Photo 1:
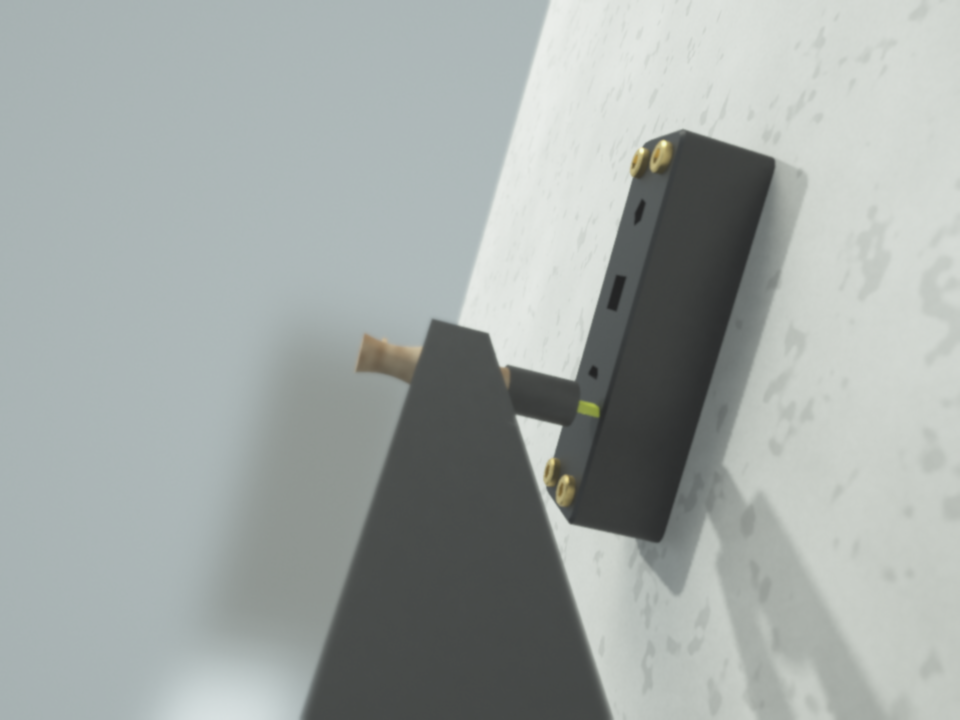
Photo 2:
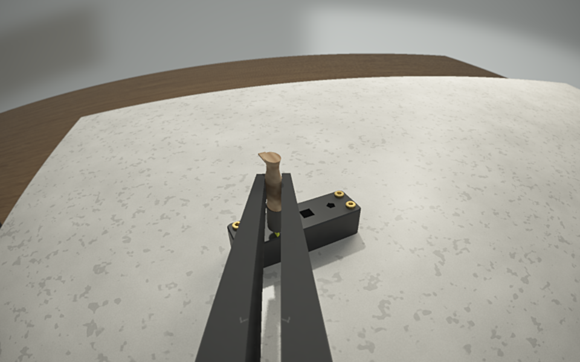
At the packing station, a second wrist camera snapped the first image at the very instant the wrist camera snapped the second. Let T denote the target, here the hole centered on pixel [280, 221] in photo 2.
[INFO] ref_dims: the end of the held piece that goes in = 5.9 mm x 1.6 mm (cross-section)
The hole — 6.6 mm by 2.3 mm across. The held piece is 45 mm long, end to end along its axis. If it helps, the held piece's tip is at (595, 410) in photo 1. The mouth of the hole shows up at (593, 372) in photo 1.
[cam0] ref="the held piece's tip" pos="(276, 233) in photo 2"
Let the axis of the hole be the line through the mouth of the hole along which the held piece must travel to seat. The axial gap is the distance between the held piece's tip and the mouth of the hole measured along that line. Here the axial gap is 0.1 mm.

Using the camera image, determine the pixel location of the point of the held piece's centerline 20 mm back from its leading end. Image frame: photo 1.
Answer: (493, 385)

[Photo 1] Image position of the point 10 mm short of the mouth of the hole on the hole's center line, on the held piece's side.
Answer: (545, 359)

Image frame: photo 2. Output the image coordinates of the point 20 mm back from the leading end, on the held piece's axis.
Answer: (274, 202)

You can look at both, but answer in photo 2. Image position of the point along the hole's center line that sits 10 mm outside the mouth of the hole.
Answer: (280, 207)

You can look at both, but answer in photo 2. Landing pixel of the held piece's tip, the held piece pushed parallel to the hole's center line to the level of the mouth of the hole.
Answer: (276, 233)

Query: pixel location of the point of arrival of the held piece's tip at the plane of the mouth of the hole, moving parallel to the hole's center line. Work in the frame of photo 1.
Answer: (596, 410)

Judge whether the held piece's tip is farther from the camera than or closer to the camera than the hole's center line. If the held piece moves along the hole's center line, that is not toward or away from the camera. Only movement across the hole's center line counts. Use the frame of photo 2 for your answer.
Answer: closer

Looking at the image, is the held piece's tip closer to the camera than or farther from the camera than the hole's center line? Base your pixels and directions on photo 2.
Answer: closer

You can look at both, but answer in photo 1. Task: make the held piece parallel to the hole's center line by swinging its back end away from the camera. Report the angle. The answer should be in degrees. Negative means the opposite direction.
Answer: 0

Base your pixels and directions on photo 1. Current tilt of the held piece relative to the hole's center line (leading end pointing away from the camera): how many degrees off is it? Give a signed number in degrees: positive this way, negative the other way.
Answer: 0
